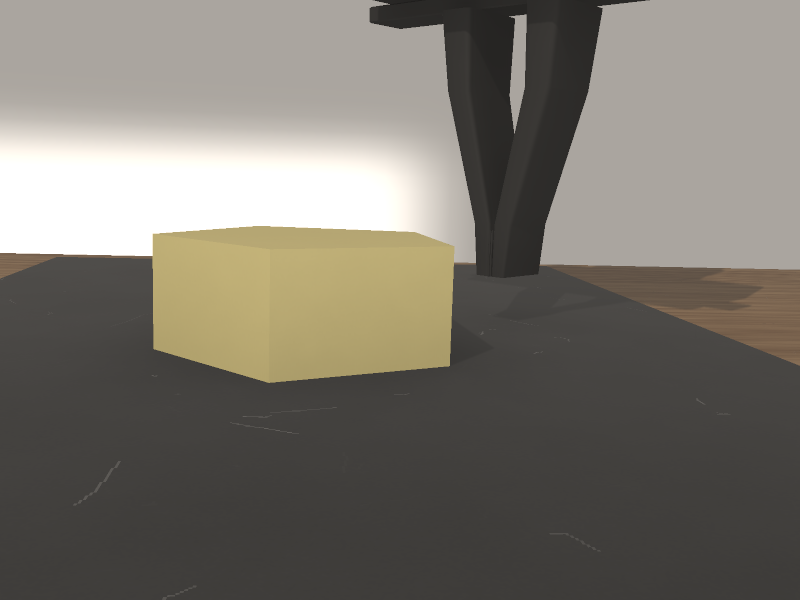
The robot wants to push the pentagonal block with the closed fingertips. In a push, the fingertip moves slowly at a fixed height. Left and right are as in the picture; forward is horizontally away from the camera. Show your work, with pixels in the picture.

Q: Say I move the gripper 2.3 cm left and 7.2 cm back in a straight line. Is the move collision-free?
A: Path of the gripper's tip: (507, 274) to (456, 302)
Height above the table: 1.7 cm to 1.7 cm
After 5.3 cm, a finger hits the pentagonal block at (434, 239).
Answer: No
